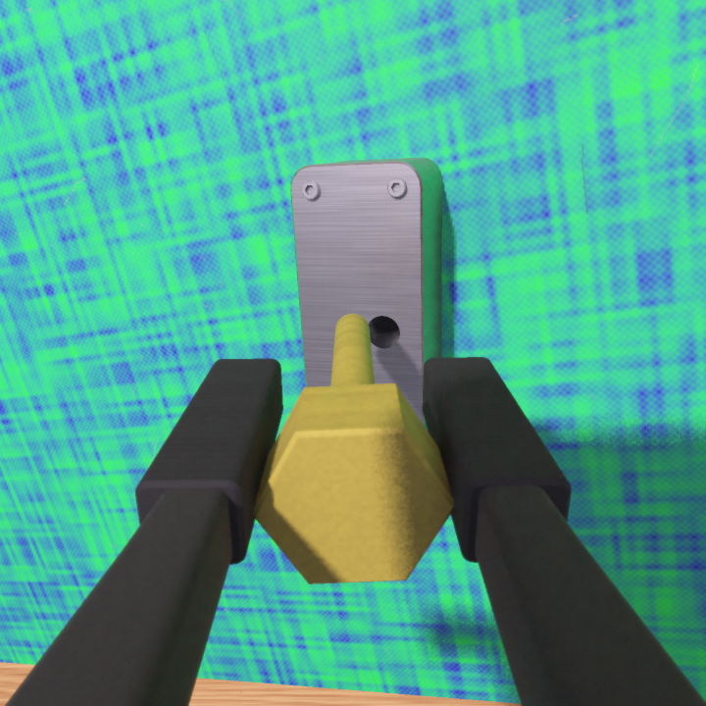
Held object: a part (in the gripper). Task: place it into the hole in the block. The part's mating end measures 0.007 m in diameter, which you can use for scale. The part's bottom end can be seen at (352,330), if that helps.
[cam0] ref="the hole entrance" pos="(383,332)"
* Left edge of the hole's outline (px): (366,330)
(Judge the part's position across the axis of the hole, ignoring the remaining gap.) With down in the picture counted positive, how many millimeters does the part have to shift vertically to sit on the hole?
6.9 mm
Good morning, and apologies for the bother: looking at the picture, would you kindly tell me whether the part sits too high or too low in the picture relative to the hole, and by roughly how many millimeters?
Too high, by 6.9 mm
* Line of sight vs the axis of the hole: 22°
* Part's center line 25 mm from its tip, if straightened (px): (310,372)
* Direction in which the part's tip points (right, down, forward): [0.00, -0.33, 0.94]
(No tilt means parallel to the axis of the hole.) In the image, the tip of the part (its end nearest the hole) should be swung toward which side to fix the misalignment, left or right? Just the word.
right
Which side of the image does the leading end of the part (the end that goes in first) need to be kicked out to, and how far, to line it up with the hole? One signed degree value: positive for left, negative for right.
-16°
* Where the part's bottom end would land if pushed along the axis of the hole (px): (377,304)
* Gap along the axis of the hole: 21.4 mm
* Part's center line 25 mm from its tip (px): (352,373)
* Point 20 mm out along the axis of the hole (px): (361,359)
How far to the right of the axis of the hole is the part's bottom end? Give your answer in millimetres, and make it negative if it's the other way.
-1.5
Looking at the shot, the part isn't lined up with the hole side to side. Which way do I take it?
Right
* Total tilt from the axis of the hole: 16°
